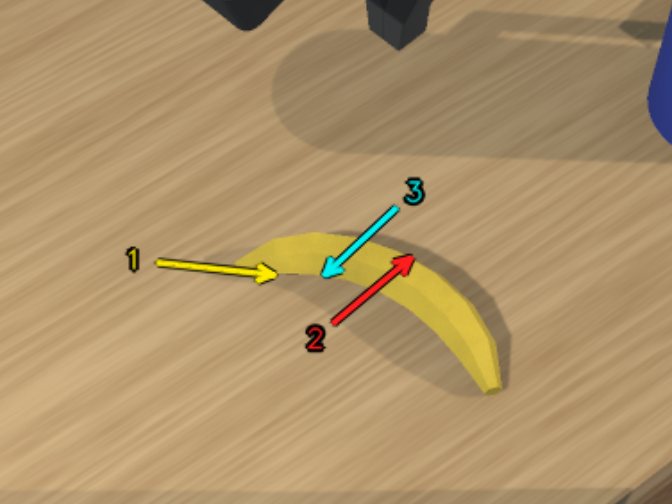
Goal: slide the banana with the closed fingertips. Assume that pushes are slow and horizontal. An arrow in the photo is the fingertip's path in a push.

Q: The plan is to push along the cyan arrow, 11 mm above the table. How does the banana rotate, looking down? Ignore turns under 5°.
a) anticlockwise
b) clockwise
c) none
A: a
